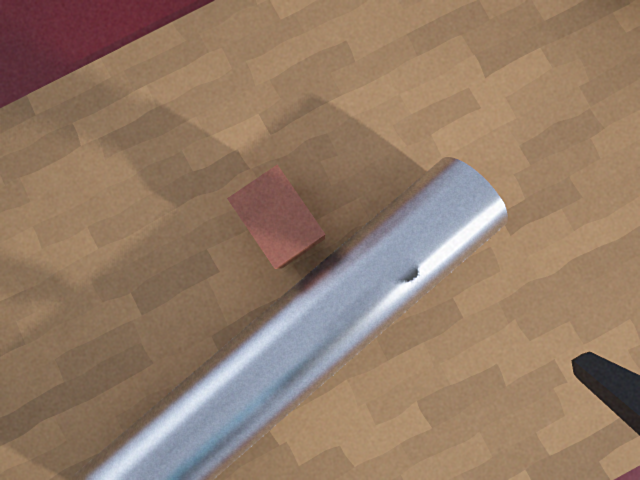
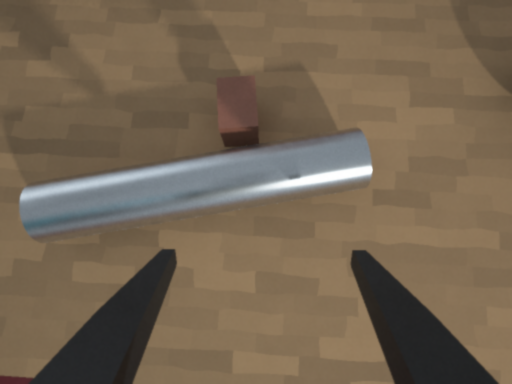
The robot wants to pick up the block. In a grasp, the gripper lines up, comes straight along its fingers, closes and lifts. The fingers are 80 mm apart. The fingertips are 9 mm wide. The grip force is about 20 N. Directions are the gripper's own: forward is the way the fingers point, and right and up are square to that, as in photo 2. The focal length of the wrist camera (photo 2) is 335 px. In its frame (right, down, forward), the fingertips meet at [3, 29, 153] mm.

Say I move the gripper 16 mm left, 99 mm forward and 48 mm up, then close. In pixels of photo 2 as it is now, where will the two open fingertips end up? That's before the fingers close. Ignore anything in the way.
[180, 112] and [299, 111]

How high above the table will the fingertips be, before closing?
9 mm

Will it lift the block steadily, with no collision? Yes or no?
Yes

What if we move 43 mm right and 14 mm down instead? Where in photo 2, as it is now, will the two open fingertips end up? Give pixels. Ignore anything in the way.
[269, 280] and [440, 281]

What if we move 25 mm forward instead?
[187, 229] and [339, 229]

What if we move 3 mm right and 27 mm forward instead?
[194, 226] and [344, 227]

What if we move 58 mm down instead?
[187, 348] and [339, 350]
